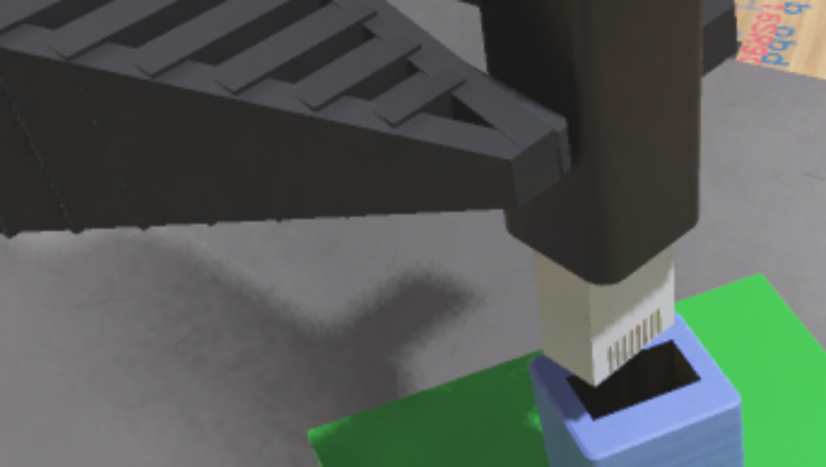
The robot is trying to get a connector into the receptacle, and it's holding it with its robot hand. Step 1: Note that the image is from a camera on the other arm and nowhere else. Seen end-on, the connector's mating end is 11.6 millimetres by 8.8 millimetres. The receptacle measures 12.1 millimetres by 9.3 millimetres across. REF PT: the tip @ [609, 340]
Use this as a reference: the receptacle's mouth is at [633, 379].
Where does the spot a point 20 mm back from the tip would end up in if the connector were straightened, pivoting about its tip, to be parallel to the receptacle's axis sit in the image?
[586, 175]
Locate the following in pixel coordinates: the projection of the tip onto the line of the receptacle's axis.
[628, 336]
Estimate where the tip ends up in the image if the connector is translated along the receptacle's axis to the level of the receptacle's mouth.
[616, 383]
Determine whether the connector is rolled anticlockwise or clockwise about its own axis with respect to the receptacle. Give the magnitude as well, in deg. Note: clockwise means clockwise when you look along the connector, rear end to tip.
Anticlockwise, 24°
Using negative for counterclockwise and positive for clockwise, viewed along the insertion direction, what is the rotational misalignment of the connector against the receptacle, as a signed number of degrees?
-24°
